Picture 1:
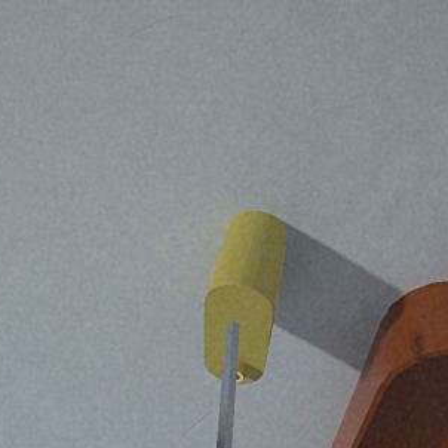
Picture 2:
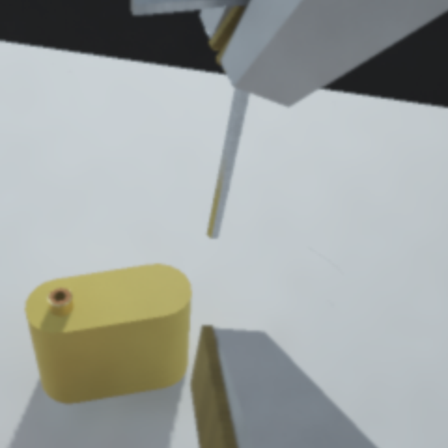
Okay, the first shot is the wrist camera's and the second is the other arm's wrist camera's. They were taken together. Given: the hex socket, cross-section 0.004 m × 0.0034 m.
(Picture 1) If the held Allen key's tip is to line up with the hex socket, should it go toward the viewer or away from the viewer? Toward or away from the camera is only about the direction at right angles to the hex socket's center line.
Away
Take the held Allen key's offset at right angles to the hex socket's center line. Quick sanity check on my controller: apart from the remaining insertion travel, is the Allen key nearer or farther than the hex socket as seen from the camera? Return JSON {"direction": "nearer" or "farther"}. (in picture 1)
{"direction": "nearer"}
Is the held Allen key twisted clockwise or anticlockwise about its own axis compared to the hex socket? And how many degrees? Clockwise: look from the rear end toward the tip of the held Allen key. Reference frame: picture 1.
Can't tell exactly from this view: probably between 21° clockwise and 11° anticlockwise. A closer look or another angle would help.
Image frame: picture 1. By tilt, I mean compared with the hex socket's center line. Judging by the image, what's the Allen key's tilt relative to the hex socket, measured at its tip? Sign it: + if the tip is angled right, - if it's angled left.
-7°
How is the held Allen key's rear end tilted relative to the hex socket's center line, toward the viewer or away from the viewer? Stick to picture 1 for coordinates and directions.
Toward
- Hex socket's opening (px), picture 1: (234, 376)
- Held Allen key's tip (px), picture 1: (233, 325)
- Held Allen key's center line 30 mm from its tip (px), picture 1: (225, 430)
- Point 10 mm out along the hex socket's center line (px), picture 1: (228, 402)
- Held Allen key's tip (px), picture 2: (213, 234)
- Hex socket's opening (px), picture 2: (59, 296)
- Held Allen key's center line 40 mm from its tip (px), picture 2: (238, 111)
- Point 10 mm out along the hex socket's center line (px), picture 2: (55, 270)
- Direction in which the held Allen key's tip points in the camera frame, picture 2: [0.00, 0.63, 0.78]
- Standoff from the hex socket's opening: 14.6 mm
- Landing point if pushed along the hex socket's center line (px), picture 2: (209, 273)
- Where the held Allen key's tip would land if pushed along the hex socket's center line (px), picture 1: (243, 284)
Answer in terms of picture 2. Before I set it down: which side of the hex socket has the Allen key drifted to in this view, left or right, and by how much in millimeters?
Right, 40.8 millimeters
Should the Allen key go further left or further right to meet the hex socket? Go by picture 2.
left
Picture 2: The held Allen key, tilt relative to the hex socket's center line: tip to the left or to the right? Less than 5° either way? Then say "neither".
neither
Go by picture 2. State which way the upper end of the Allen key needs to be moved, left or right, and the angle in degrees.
Left, 3 degrees
